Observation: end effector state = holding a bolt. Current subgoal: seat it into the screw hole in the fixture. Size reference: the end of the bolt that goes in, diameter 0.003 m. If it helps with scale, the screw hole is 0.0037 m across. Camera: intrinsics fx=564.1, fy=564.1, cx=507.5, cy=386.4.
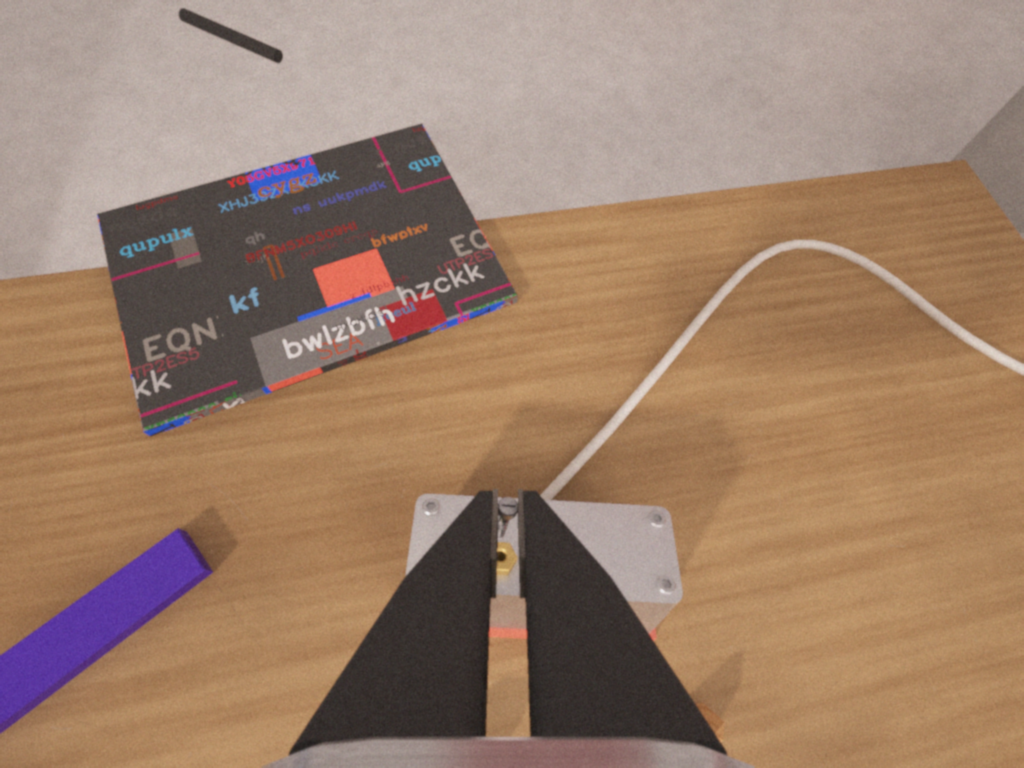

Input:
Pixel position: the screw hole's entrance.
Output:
[500, 555]
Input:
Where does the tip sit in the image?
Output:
[499, 534]
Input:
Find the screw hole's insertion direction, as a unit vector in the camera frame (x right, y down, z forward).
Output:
[-0.05, 0.62, 0.79]
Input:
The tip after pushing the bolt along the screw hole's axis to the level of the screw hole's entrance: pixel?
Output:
[497, 557]
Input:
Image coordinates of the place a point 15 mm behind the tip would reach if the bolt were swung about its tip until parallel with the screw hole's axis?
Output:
[502, 512]
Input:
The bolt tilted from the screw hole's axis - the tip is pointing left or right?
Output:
left
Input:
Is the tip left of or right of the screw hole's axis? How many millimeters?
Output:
left, 1 mm
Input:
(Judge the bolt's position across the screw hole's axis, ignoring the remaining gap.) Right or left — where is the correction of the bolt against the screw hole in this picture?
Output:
Right
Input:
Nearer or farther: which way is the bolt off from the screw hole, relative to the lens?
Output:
Nearer
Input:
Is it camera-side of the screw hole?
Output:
Yes.
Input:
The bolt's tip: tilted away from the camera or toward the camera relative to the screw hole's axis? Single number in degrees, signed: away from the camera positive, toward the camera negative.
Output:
0
